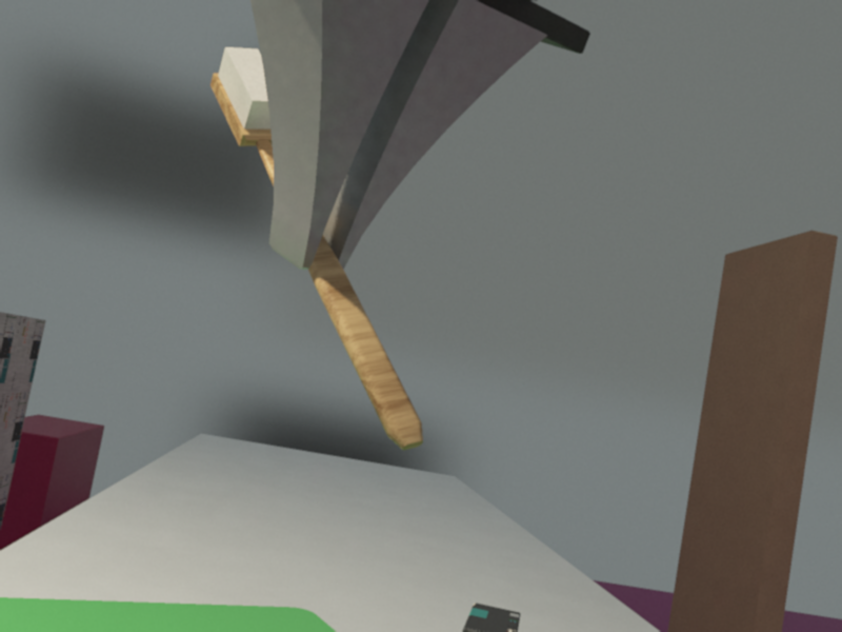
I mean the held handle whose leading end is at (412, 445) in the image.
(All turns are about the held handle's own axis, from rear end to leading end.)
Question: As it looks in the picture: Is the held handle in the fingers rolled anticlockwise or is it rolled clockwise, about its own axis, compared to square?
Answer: Anticlockwise
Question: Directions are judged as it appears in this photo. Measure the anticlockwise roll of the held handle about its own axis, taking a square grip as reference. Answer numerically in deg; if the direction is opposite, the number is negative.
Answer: 15
